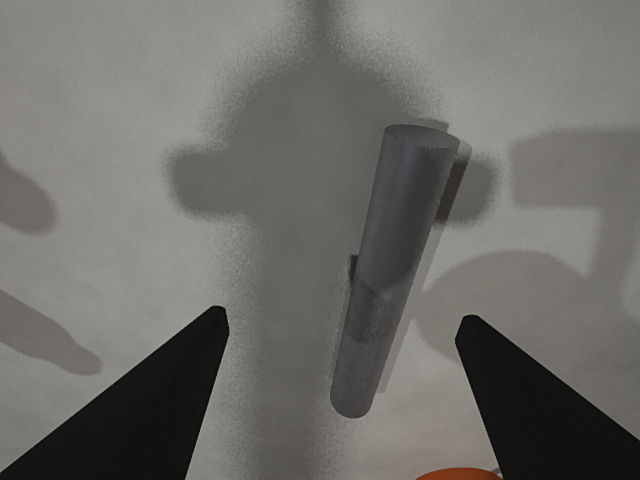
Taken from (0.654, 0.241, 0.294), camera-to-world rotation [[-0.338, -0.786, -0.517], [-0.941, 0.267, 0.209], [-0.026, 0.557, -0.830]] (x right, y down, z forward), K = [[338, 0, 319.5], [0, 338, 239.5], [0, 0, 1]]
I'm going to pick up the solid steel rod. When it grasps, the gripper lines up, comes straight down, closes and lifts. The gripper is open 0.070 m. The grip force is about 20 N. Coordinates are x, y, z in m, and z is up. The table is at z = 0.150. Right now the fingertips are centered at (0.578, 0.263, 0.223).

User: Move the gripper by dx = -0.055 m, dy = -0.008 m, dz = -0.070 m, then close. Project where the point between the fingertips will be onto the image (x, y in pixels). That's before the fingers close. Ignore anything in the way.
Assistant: (382, 290)

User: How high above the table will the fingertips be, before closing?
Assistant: 0.003 m

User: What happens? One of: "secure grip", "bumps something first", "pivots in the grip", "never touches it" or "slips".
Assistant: secure grip

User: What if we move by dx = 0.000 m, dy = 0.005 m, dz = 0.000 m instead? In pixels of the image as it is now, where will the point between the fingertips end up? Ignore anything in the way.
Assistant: (328, 327)

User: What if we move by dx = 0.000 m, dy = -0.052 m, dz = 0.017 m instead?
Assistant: (563, 332)

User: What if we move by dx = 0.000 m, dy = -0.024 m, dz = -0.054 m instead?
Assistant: (394, 213)

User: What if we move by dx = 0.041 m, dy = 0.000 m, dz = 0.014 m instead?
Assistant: (284, 244)
